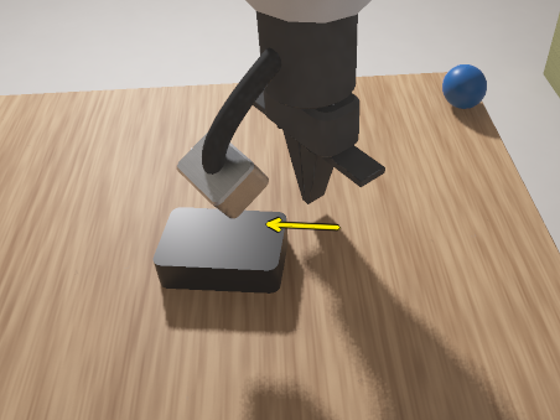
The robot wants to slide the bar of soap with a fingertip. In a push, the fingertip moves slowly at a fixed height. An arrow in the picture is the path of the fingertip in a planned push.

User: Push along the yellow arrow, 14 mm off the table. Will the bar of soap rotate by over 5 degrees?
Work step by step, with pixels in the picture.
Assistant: The push goes from [337, 227] to [269, 224].
In the picture, it goes mostly left.
The center of mass is at [224, 249].
The push's line passes above the center of mass.
Pushing left, above the center of mass, turns it counterclockwise.
Answer: Yes
